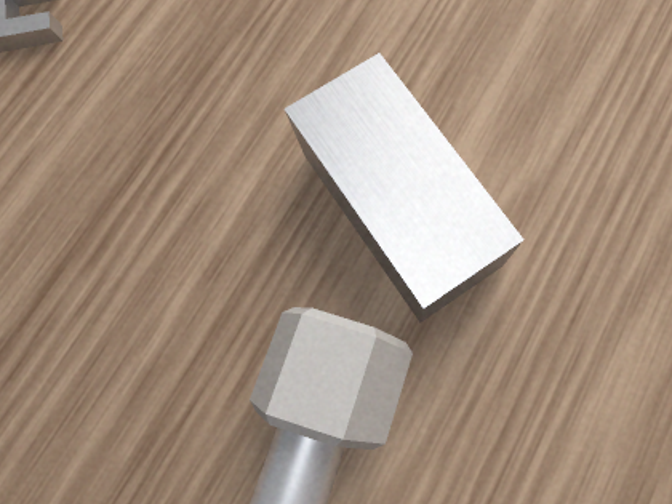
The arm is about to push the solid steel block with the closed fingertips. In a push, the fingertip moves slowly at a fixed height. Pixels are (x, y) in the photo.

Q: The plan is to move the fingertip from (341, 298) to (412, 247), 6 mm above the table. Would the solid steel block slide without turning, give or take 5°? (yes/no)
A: no

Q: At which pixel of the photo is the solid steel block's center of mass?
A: (400, 193)

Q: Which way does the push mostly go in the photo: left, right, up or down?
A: right
